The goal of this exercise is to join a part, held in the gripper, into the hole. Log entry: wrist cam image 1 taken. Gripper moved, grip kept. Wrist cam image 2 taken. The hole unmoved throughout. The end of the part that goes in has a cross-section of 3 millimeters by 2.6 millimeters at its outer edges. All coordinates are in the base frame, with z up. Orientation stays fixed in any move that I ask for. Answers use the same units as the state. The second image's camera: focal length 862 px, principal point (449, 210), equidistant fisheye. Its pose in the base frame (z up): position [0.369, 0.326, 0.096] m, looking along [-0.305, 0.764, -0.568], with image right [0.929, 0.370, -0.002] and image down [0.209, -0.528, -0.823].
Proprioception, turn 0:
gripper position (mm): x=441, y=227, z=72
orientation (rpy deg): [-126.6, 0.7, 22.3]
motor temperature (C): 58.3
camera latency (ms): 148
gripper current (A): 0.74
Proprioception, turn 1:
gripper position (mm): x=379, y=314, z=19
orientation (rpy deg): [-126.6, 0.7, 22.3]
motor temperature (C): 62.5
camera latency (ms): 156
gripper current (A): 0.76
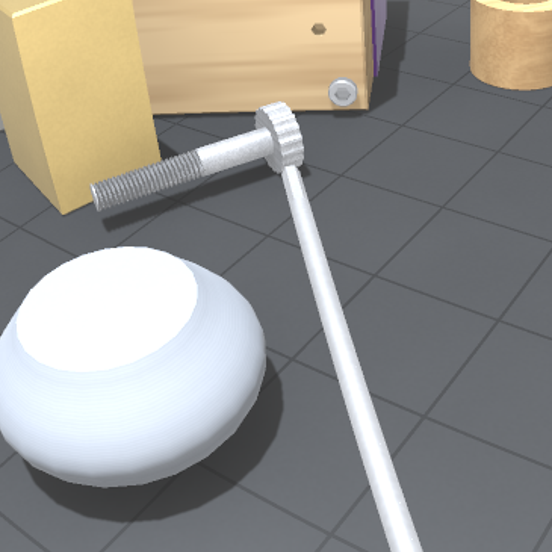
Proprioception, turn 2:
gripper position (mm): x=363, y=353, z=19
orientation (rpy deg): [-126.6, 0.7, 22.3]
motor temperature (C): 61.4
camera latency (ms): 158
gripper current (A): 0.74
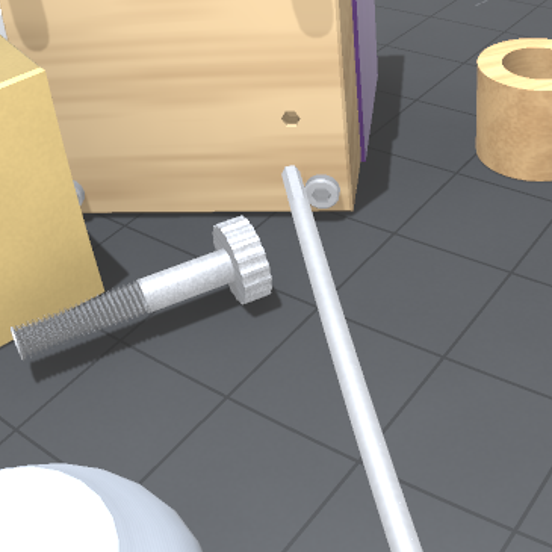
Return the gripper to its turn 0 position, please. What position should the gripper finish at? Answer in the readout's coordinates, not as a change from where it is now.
x=441, y=227, z=72
